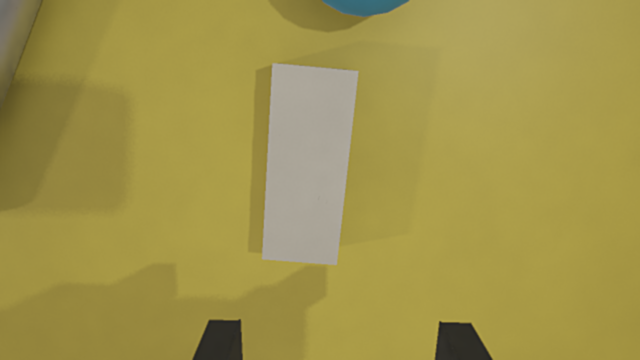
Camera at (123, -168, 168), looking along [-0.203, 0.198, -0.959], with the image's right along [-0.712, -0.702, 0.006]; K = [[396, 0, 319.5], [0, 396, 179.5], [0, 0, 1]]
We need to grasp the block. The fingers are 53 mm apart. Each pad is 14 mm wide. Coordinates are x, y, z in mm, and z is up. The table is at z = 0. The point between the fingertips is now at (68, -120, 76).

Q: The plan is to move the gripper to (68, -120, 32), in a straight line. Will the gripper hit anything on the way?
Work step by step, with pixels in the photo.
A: Path of the gripper's tip: (339, 341) to (333, 263)
Height above the table: 76 mm to 32 mm
Nothing is in the way.
Answer: No

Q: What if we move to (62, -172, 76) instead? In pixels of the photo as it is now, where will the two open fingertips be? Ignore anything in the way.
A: (395, 228) and (606, 231)
